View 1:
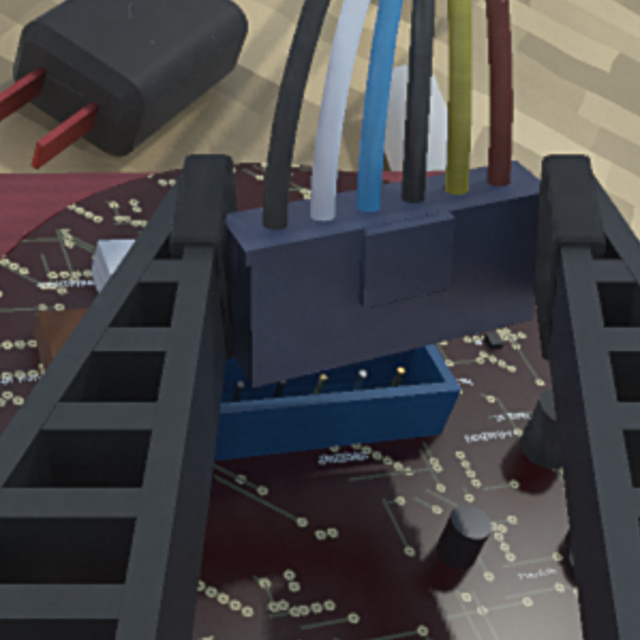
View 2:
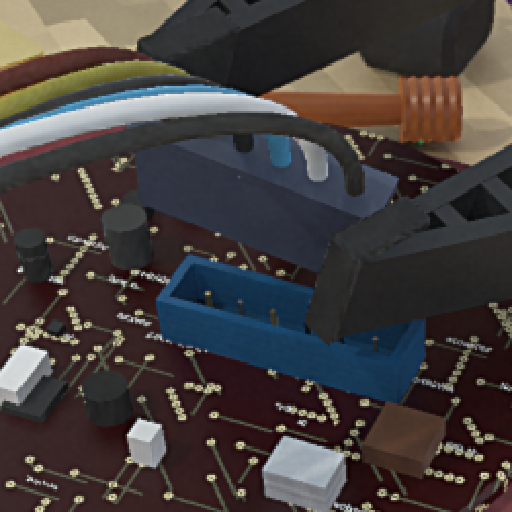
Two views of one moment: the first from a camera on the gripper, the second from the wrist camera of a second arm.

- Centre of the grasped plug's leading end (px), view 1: [384, 336]
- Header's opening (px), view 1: [306, 370]
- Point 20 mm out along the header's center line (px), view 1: [347, 255]
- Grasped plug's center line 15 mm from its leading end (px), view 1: [389, 234]
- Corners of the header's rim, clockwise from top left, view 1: [155, 358], [420, 338], [446, 382], [174, 408]
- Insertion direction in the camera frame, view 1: [-0.29, 0.80, 0.53]
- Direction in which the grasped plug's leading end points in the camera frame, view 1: [-0.04, 0.89, 0.46]
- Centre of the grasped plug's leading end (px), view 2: [263, 228]
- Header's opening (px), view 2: [289, 308]
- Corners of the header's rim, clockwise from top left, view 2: [193, 262], [411, 321], [390, 356], [168, 296]
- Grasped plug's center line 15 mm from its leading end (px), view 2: [262, 170]
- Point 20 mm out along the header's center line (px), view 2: [279, 210]
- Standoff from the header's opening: 1.1 cm
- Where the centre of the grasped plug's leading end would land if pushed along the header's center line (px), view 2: [269, 279]
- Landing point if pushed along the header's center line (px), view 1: [361, 395]
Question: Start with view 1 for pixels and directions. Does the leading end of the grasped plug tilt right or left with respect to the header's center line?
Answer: Right
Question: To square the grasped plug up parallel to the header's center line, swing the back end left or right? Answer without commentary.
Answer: Right
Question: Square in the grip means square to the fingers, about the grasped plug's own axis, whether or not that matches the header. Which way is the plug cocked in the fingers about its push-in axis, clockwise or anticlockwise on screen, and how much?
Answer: anticlockwise, 25°
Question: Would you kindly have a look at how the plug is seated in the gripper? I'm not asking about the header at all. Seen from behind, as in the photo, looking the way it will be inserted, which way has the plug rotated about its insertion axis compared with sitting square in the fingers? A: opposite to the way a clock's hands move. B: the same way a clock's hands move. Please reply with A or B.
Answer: A
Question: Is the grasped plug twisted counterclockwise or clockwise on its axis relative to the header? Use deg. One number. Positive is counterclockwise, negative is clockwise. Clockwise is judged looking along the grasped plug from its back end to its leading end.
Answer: 0
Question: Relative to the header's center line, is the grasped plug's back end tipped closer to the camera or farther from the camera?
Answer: Farther
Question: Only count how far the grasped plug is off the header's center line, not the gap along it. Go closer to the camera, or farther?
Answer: Farther.
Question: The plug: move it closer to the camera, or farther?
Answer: Farther
